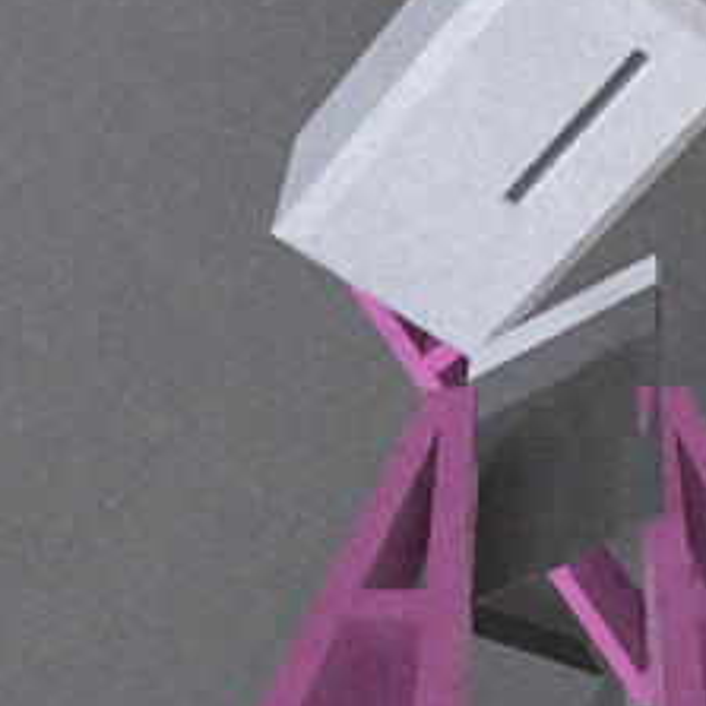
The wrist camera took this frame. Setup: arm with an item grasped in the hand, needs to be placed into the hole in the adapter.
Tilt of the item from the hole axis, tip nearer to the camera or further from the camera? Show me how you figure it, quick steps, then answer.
If it were straight, the item would be seen about 35° from end-on
It's seen about 28° from end-on
Its tail end leans 35 - 28 = 7° nearer to the camera, so its tip points further from the camera
Answer: Further
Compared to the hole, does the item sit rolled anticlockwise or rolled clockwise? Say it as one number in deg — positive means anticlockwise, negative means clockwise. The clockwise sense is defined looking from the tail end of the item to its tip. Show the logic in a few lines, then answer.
Across its tip, its midline runs from (475, 354) to (658, 258)
Matched to the hole, that would run from (499, 378) to (634, 232)
So it's rolled about 19° clockwise
Answer: -19
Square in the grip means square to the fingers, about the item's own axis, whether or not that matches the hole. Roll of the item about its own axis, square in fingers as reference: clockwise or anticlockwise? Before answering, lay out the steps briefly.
Across its tip, its midline runs from (475, 354) to (658, 258)
Square in the fingers, that would run from (458, 305) to (673, 309)
So it's rolled about 32° anticlockwise
Answer: Anticlockwise
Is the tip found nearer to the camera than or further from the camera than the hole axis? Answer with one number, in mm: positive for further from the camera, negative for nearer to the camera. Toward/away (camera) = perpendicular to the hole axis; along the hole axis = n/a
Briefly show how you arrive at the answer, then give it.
Tip at (565, 307), hole at (575, 131)
Gap along the axis ≈ 9.6 mm
Pushed straight in, it lands at (564, 229)
Its miss has a component of 97.7 px further from the camera
Scale that way ≈ 12.46 px/mm
Offset = 97.7 / 12.46 = 7.8 mm
Answer: +7.8
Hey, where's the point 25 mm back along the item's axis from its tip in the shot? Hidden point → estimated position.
(544, 532)
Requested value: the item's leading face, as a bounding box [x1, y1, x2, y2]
[472, 253, 661, 359]
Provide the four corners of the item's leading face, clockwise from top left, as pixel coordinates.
(472, 350), (655, 253), (661, 262), (478, 359)
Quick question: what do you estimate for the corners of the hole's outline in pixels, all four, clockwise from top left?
(637, 50), (651, 60), (517, 207), (503, 198)
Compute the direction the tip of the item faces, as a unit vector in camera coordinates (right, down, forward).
[0.06, -0.40, 0.91]
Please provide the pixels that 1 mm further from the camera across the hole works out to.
12.9
